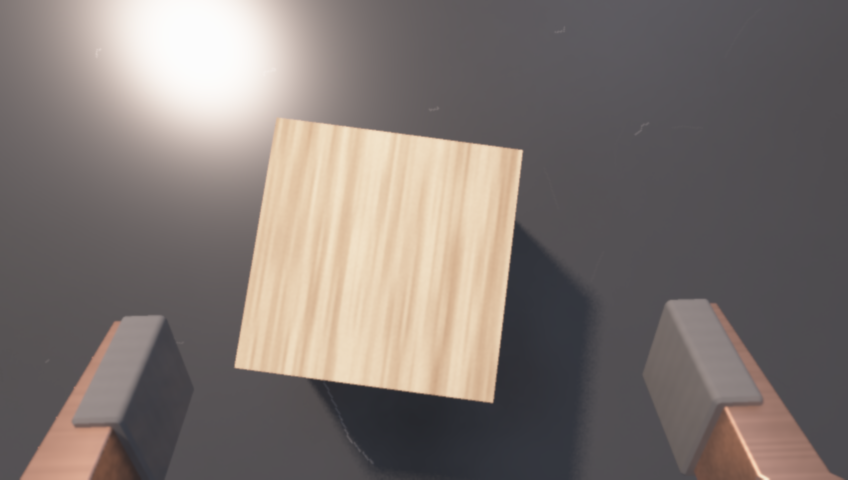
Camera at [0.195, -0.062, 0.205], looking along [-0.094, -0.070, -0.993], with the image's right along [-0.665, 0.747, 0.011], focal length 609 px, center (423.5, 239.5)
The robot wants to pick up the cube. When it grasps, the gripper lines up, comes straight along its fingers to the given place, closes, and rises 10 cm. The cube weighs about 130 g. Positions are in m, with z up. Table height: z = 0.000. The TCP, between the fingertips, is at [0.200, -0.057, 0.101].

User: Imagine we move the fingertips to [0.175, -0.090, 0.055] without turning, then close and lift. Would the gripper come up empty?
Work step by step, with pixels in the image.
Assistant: Open fingertips: [227, 178] and [541, 170]
Their height above the table: 0.055 m
Way in: clear.
The fingers overlap it by 0.016 m from their tips.
Width at the pads: 0.063 m
Once gripped, the pads press on it about 5° from head-on.
Weight: about 130 g
Center of mass: [388, 265]
The pads can hold that.
Answer: No
